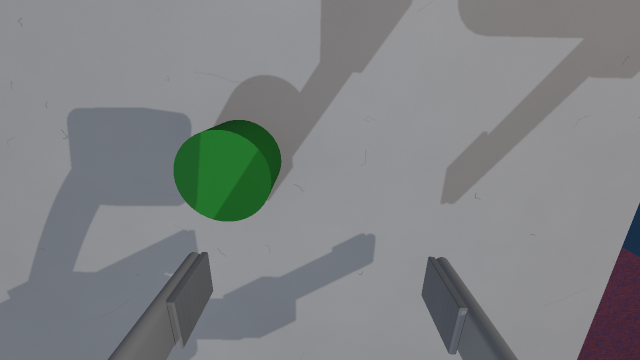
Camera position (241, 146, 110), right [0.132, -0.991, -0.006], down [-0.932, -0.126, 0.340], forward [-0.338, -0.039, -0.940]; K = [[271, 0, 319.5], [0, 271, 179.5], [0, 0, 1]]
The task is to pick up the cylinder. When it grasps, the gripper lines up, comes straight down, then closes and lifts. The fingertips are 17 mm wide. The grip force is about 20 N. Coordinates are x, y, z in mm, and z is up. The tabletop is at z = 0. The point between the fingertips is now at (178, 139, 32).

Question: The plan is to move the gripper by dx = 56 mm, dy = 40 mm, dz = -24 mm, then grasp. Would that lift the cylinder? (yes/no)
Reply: no
